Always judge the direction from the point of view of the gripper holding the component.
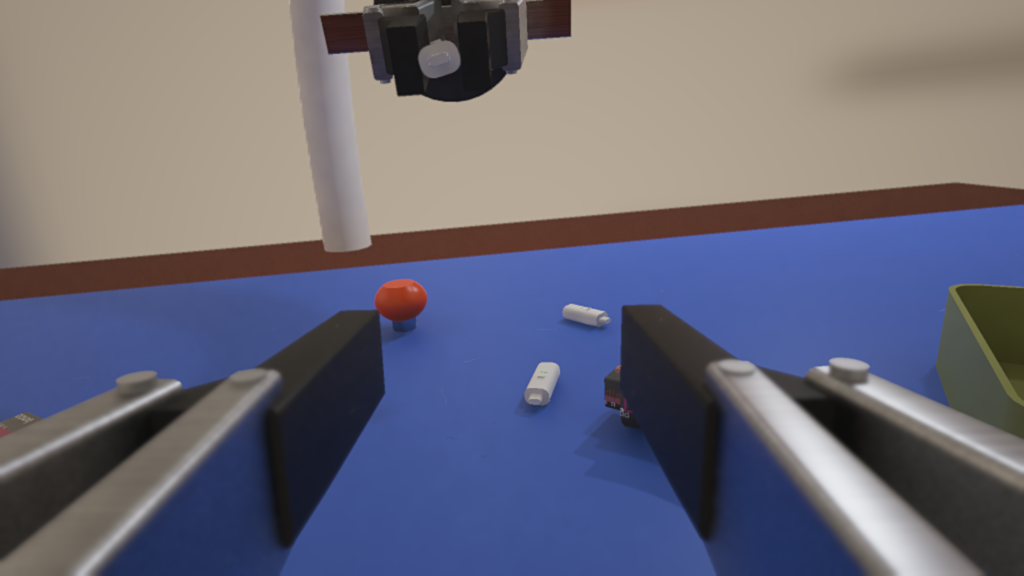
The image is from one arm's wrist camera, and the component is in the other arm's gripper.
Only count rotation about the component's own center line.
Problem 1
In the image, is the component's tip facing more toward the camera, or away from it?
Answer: toward
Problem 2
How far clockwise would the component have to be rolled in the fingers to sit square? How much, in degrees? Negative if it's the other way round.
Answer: -13
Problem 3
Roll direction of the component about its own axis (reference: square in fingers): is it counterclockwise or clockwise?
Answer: clockwise
